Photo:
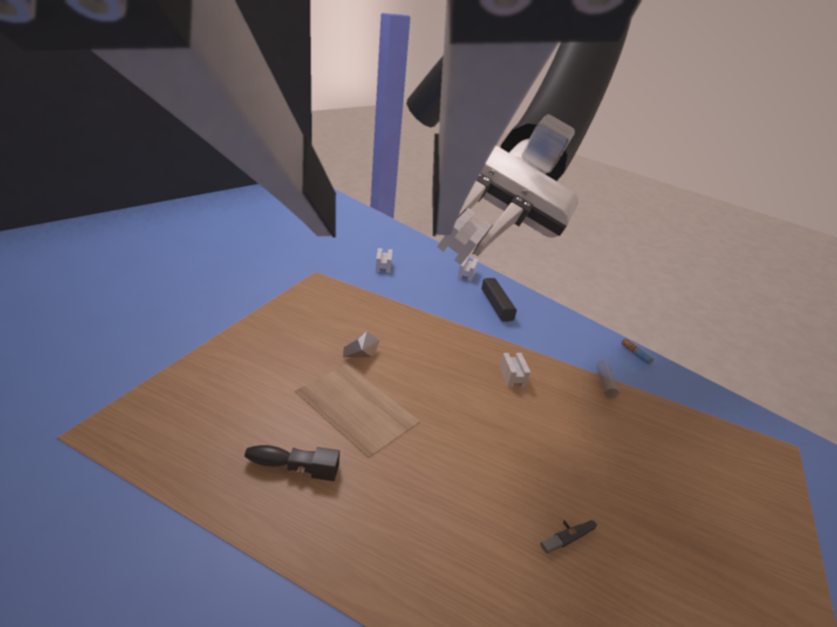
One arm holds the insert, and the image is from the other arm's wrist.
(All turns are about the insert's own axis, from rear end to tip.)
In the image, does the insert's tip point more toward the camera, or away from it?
toward

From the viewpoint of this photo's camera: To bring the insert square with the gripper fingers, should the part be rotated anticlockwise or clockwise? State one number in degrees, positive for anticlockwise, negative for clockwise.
7

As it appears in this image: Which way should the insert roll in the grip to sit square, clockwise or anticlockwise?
anticlockwise

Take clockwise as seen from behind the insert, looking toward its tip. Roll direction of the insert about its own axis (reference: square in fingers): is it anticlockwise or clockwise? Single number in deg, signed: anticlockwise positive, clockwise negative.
7
